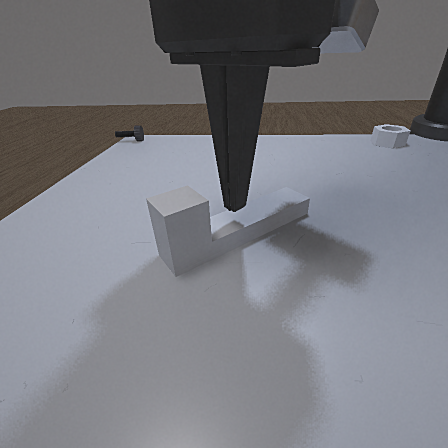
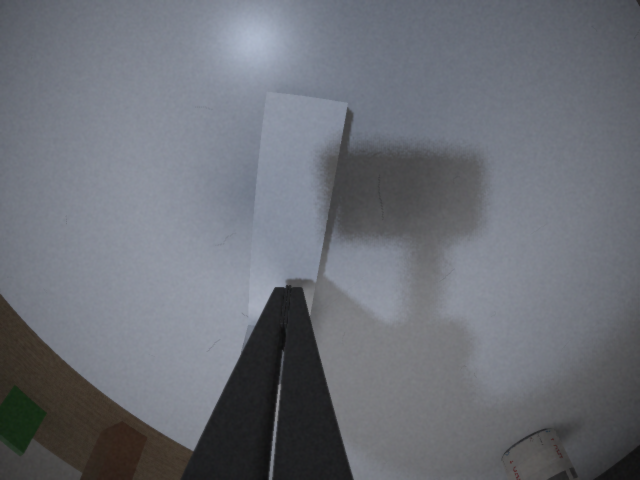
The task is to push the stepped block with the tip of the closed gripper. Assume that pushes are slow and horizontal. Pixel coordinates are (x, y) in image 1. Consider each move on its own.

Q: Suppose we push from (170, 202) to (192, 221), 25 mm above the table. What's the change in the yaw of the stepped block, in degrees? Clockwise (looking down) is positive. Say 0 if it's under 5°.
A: -16

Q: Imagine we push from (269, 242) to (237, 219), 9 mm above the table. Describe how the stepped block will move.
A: It slides, and turns counterclockwise by about 25° (seen from above).

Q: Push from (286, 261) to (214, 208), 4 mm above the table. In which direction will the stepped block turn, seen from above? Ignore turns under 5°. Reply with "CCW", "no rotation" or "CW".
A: CCW

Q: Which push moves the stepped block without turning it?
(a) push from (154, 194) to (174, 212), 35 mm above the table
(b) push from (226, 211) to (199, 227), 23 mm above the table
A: (b)

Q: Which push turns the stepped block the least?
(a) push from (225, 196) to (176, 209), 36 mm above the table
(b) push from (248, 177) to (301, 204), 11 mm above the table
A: (a)

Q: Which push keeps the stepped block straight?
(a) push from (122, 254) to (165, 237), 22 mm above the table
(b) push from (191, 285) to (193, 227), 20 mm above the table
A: (a)
